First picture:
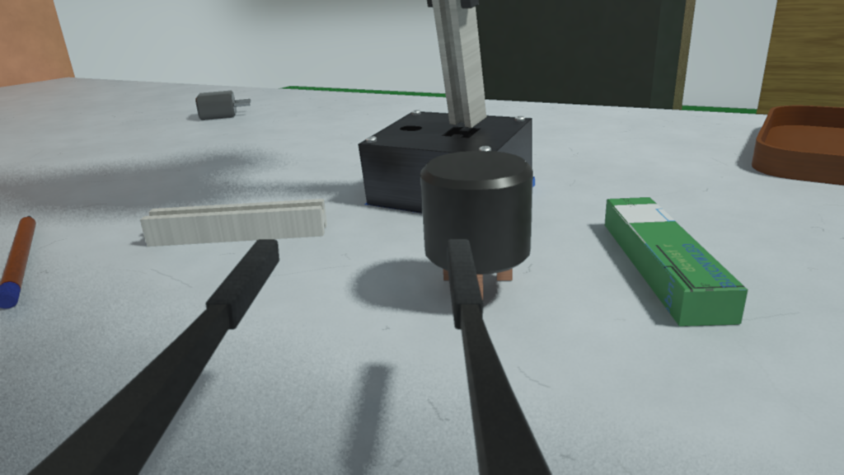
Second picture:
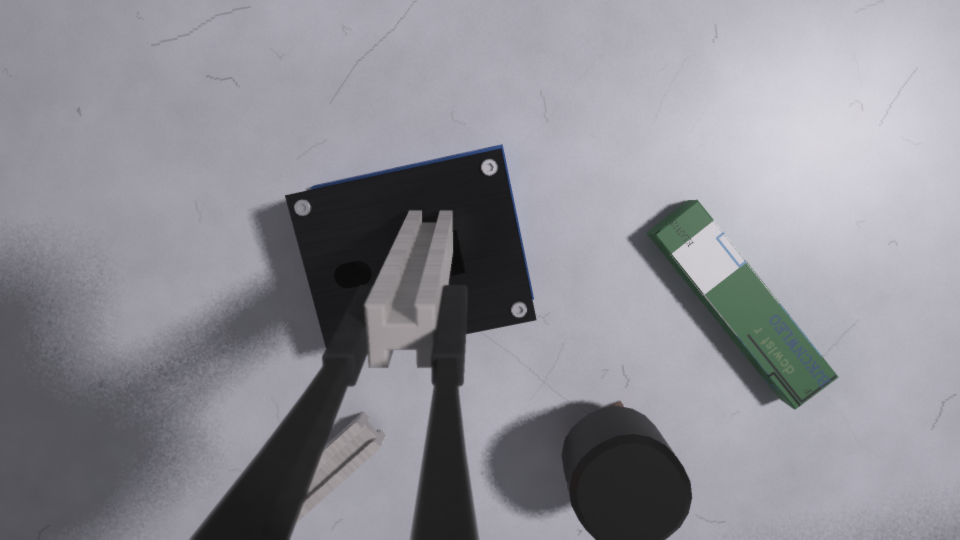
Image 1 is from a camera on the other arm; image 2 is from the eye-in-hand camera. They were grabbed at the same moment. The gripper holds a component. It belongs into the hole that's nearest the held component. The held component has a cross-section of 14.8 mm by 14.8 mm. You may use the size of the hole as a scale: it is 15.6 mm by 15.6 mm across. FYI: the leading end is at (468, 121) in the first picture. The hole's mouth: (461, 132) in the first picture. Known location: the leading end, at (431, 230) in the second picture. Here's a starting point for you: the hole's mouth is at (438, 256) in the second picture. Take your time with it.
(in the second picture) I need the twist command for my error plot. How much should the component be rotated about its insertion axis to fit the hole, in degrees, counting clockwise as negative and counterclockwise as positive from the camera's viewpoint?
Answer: 12°
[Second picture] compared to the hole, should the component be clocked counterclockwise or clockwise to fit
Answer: counterclockwise
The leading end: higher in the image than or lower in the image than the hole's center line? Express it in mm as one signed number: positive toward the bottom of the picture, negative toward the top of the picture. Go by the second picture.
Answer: -10
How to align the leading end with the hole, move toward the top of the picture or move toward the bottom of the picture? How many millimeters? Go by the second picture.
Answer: 10 mm down
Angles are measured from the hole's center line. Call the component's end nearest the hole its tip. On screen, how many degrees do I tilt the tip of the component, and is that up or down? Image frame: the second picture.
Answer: 8°, down
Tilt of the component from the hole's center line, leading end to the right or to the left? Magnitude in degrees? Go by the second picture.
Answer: 1° left
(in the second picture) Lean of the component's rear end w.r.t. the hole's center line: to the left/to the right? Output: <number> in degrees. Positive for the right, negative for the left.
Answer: 1
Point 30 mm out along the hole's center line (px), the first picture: (457, 76)
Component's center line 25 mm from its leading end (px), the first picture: (462, 78)
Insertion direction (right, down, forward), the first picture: [0.09, 0.88, 0.46]
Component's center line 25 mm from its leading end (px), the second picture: (425, 251)
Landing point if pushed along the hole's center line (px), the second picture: (432, 229)
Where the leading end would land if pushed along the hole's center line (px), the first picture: (468, 126)
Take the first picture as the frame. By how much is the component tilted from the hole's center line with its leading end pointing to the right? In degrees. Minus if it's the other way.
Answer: 4
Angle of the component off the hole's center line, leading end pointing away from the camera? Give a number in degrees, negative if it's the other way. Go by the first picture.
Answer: 7
